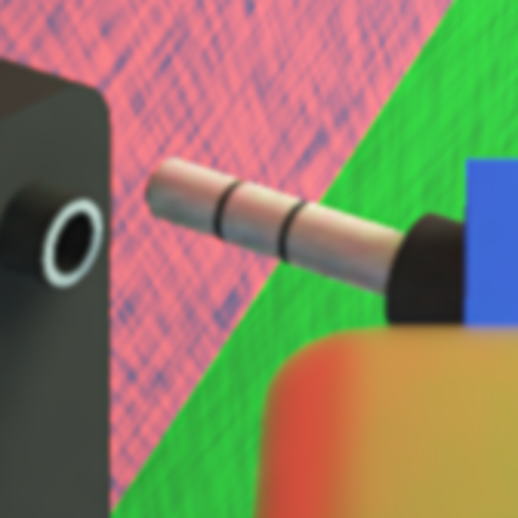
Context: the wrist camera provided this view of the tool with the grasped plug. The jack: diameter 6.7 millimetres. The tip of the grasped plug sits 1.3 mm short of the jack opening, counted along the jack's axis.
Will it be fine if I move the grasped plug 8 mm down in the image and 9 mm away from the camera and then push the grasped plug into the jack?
Not yet. That move goes the wrong way. Shift the grasped plug 8 mm down in the image and 9 mm toward the camera. Then guide it straight in.
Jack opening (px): (73, 243)
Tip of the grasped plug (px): (157, 186)
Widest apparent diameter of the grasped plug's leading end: 43 px
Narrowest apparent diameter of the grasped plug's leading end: 23 px
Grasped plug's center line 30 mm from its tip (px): (415, 272)
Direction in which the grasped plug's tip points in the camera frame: [-0.87, -0.28, 0.42]
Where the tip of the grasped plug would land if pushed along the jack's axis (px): (147, 182)
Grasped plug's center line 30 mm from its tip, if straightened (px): (415, 272)
